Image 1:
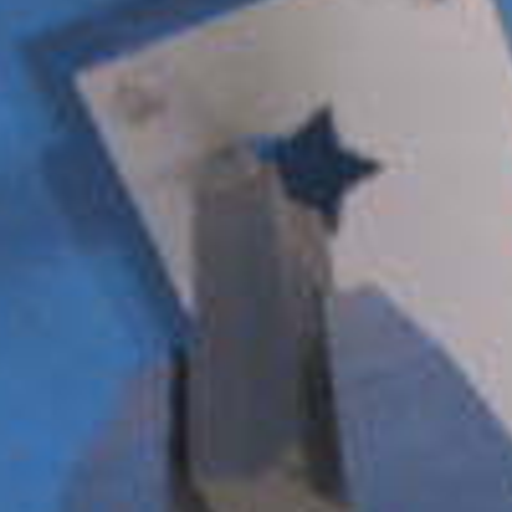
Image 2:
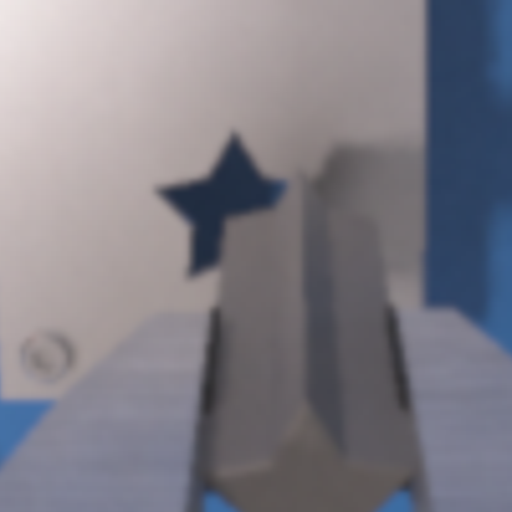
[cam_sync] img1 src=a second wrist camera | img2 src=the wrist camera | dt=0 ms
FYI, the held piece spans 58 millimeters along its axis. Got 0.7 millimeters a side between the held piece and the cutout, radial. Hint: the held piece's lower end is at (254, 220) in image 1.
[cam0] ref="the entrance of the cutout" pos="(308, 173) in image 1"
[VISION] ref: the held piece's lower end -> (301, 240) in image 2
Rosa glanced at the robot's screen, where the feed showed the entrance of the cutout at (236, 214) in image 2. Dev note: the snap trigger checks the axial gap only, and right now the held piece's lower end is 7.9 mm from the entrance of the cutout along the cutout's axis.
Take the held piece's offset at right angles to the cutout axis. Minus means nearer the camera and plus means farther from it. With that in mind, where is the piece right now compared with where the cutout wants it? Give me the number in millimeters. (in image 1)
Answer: +2 mm
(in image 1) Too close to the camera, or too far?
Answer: Too far.
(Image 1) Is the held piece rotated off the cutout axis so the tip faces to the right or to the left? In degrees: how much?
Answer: 0 degrees
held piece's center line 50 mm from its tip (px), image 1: (270, 467)
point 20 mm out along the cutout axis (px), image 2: (229, 277)
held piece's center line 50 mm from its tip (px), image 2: (306, 457)
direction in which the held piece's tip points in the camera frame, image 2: [-0.10, -0.20, 0.97]
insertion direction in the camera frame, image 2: [-0.10, -0.20, 0.97]
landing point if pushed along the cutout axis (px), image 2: (301, 216)
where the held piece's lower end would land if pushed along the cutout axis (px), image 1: (252, 191)
